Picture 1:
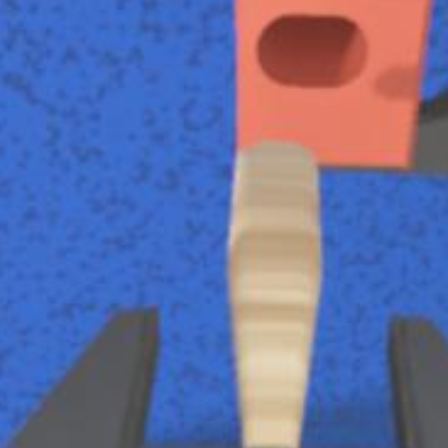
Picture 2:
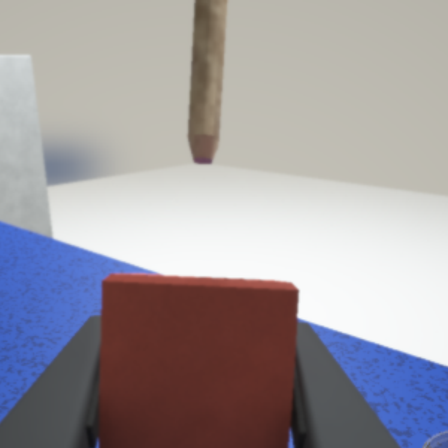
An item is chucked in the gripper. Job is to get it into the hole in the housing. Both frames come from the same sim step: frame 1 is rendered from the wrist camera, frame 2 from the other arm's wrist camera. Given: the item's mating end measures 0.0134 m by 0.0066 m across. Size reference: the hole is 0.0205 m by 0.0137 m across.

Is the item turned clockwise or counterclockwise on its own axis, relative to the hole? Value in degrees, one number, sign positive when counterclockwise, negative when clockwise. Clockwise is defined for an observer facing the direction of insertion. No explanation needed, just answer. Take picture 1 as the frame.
0

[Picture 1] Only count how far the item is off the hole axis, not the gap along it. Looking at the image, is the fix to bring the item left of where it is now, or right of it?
The fix is to bring it right.

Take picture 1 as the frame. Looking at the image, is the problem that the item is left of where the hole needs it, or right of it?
It's left of it.

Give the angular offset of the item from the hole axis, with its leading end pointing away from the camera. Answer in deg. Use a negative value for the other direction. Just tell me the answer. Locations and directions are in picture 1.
+1

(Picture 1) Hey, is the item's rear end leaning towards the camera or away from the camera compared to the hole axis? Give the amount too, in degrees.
Towards, 1°

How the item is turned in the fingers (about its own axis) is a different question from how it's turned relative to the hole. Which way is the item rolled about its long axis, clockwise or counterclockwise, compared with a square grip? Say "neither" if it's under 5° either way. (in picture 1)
neither

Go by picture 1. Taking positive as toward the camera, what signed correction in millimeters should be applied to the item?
+7.1 mm

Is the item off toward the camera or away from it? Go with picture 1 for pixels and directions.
away
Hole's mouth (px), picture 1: (312, 52)
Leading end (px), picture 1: (277, 152)
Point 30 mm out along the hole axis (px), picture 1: (314, 128)
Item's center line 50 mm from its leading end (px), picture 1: (273, 335)
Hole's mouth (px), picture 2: (231, 278)
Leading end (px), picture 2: (202, 161)
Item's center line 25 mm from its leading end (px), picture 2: (209, 36)
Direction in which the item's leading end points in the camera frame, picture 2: [-0.06, 0.99, 0.15]
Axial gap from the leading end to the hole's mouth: 24.5 mm
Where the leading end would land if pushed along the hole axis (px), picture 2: (197, 276)
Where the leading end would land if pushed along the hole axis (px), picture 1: (279, 89)
